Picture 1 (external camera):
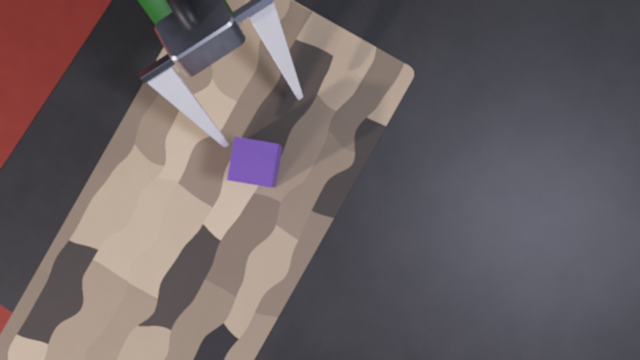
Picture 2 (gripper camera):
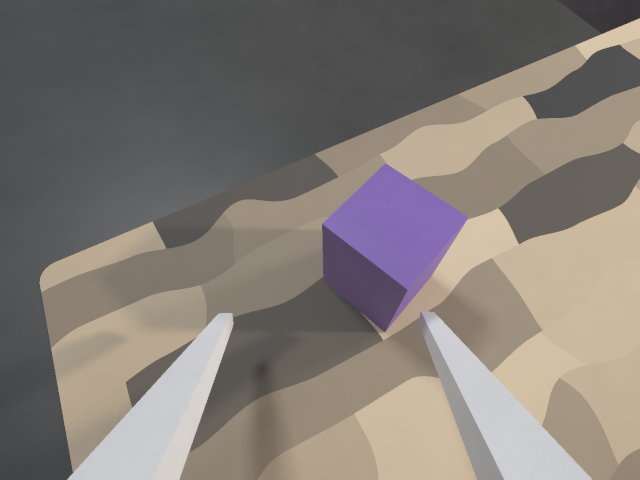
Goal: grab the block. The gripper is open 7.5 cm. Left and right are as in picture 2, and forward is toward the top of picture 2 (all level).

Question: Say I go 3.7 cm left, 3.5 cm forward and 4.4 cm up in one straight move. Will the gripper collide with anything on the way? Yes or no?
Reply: Yes
